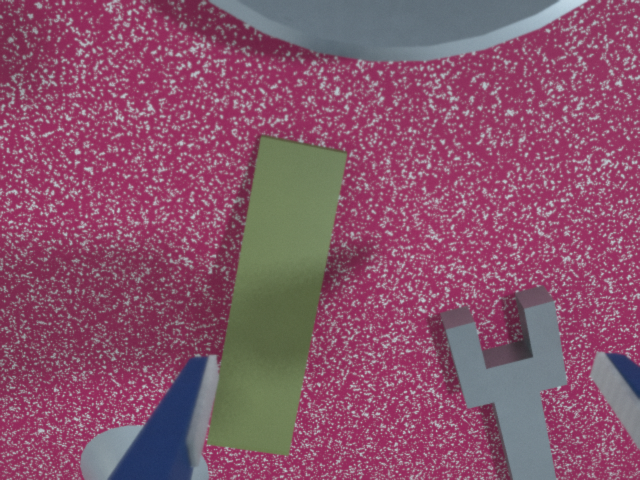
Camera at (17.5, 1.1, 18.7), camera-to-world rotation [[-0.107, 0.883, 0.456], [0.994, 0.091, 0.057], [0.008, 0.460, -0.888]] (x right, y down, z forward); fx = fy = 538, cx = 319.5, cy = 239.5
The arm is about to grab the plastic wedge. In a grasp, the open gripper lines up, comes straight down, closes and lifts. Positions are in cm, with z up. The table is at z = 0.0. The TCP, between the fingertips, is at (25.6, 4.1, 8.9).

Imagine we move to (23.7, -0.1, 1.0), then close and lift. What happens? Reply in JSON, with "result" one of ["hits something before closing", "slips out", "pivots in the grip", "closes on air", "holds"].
{"result": "closes on air"}

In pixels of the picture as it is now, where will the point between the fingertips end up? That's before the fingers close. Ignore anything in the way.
(262, 159)

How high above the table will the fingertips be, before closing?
1.0 cm
